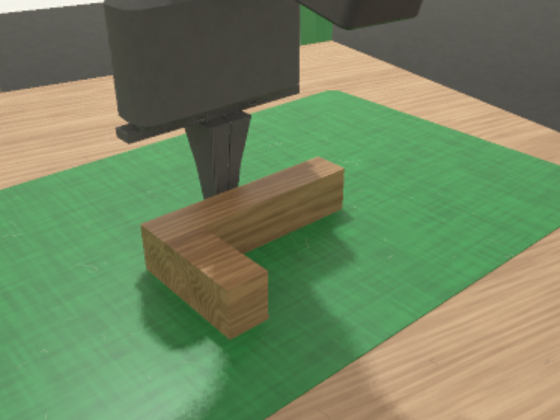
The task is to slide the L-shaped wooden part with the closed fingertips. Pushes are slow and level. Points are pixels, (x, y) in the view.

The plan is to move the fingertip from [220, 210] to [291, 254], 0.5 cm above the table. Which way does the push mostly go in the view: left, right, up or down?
right

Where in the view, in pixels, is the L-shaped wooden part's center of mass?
[241, 232]

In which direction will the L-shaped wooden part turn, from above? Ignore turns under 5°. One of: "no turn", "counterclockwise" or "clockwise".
clockwise
